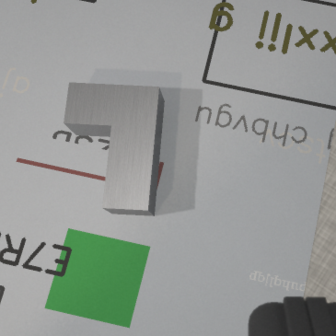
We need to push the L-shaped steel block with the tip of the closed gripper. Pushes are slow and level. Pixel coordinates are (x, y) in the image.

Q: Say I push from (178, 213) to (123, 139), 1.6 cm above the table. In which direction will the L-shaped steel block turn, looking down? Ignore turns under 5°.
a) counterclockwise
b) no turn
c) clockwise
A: c
